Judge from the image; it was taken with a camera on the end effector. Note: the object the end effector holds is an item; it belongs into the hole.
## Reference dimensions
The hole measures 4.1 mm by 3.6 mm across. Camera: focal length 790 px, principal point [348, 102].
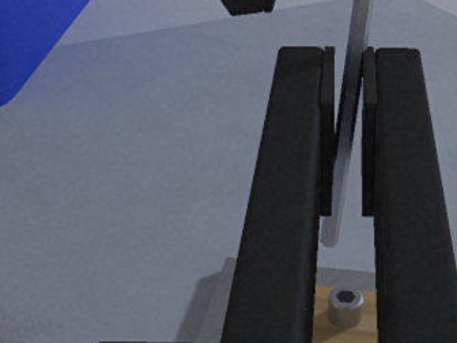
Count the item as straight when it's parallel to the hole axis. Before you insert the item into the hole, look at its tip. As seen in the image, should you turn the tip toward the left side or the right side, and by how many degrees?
The right side, 4 degrees
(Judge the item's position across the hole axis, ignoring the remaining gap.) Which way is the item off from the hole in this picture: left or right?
left
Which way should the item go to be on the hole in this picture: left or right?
right
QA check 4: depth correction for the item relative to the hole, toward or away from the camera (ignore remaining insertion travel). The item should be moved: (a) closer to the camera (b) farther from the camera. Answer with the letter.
b
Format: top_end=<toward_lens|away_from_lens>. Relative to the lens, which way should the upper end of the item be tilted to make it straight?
top_end=toward_lens
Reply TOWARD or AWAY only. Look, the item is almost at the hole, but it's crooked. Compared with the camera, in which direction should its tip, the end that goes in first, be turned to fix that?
AWAY
